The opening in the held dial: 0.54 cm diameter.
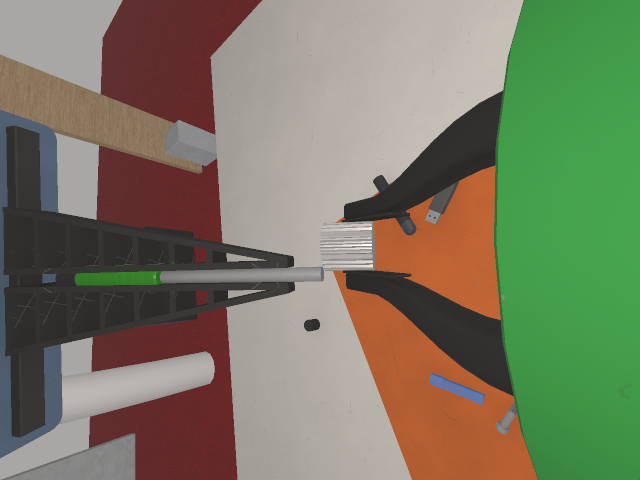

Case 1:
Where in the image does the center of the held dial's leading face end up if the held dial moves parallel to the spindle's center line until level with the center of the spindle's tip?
(324, 246)
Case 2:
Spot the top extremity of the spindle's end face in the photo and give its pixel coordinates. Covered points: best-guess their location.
(322, 266)
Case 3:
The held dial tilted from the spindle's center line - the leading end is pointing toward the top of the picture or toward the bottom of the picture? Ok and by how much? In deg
up, 1 degree
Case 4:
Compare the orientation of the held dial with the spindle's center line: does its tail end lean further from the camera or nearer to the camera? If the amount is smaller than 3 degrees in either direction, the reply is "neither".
neither
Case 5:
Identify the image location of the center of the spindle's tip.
(322, 274)
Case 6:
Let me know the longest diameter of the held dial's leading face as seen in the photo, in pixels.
44 px
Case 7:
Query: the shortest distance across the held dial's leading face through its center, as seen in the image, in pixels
10 px
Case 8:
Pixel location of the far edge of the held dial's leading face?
(330, 247)
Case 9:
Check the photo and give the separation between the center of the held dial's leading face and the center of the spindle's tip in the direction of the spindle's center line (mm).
0.3 mm
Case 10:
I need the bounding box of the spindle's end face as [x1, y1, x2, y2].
[320, 266, 324, 281]
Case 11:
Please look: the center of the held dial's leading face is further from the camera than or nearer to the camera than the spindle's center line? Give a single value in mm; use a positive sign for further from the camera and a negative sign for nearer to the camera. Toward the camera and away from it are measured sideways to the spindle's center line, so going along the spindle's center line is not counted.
4.9
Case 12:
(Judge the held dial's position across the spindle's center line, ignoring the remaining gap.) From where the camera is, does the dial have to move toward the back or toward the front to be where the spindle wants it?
front
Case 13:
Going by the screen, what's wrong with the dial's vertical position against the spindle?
It's high
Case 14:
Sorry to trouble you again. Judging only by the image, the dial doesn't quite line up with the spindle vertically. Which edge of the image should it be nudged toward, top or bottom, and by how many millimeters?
Bottom, 9.5 mm
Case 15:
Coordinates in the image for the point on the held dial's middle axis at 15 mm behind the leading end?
(367, 245)
